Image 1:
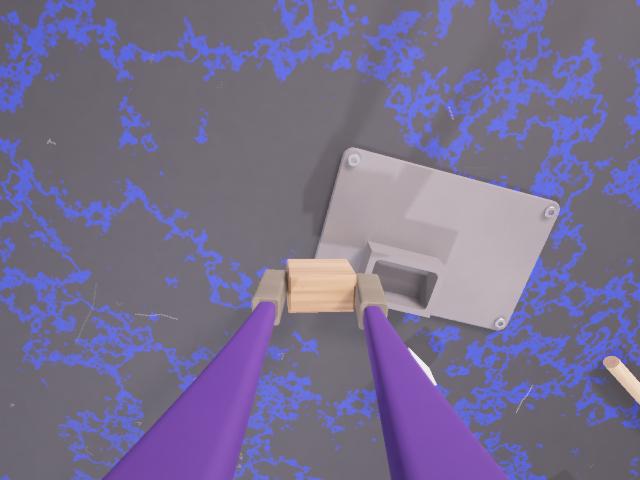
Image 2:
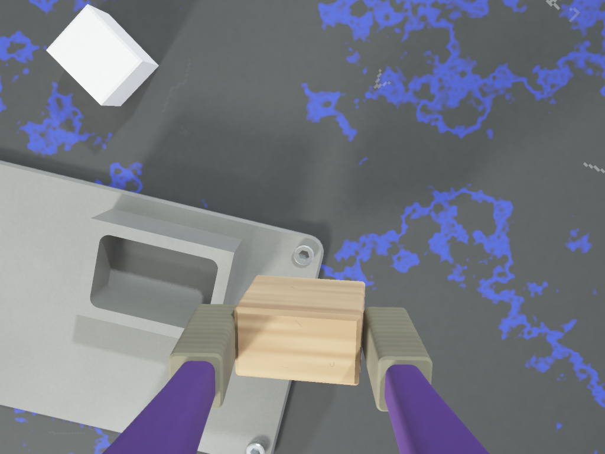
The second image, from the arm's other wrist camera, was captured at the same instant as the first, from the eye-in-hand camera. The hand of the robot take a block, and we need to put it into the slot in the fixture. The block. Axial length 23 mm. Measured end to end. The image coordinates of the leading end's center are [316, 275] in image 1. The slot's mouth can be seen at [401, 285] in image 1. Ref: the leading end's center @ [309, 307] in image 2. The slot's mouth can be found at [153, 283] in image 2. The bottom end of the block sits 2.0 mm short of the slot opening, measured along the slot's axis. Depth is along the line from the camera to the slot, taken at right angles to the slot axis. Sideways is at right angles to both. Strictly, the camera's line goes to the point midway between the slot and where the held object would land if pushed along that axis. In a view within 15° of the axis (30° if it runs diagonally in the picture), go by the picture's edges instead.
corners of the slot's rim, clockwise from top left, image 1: [376, 258], [439, 273], [425, 310], [364, 296]
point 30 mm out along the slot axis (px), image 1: [417, 316]
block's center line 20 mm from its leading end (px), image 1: [321, 291]
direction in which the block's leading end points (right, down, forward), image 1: [-0.12, -0.25, 0.96]
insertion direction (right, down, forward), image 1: [-0.01, -0.30, 0.95]
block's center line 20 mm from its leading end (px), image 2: [297, 342]
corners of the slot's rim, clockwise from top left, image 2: [100, 232], [219, 261], [204, 333], [88, 305]
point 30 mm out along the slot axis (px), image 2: [111, 326]
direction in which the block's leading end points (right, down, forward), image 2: [0.14, -0.25, 0.96]
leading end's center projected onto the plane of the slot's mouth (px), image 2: [309, 305]
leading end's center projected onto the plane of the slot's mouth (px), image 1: [316, 273]
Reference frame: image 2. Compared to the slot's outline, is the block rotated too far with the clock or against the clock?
against
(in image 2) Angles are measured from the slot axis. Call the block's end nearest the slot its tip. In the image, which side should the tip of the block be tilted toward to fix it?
Left
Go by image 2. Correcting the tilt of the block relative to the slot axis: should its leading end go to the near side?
no
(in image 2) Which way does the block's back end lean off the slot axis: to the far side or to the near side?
far side
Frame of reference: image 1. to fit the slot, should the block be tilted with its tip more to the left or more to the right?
right
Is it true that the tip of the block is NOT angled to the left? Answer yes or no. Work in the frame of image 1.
no
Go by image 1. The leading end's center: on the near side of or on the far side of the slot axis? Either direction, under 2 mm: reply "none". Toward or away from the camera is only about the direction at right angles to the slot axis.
near side
